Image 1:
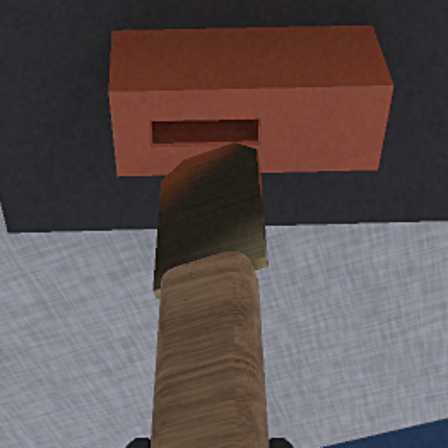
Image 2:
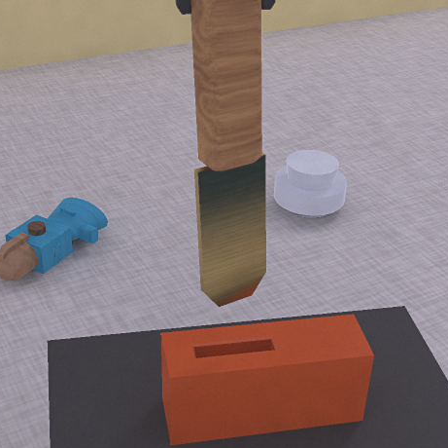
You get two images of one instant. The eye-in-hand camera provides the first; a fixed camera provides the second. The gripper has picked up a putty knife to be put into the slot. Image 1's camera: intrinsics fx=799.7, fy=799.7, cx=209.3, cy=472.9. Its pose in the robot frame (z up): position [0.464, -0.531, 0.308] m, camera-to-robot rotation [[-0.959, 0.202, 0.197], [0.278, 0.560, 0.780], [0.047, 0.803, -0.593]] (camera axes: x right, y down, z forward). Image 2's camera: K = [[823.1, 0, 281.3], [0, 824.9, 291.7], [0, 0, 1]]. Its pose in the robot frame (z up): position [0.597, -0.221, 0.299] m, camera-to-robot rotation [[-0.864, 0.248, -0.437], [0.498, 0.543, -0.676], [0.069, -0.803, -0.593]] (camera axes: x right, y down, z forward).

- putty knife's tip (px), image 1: (209, 153)
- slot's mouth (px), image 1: (205, 133)
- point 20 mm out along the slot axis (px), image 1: (208, 176)
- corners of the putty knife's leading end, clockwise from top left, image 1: (183, 159), (234, 142), (236, 146), (185, 163)
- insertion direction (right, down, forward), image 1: [-0.05, -0.80, 0.59]
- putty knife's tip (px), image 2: (234, 300)
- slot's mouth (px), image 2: (234, 347)
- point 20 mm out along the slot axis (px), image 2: (236, 302)
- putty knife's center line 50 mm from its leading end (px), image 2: (230, 167)
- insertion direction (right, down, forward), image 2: [-0.07, 0.80, 0.59]
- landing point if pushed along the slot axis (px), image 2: (232, 338)
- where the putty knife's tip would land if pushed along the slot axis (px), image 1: (206, 116)
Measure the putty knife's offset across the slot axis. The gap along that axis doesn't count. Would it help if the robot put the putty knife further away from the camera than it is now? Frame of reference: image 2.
No
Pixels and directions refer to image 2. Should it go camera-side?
Yes.
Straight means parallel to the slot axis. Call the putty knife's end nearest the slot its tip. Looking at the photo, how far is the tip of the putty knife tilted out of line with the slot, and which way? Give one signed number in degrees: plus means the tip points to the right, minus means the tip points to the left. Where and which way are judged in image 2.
4°
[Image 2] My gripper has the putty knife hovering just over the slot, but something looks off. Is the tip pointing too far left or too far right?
Too far right.
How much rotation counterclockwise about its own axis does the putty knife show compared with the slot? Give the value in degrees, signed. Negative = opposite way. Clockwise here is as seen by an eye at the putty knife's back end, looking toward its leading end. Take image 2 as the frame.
20
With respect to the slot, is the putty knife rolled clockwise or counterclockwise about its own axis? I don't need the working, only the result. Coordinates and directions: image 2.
counterclockwise
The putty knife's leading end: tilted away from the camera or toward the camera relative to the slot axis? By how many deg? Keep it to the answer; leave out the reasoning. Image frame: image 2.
toward, 3 deg
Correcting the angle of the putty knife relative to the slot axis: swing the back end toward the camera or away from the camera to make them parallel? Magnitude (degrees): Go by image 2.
toward, 3 deg
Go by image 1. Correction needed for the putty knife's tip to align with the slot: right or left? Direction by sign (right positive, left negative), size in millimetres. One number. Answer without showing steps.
-0.7
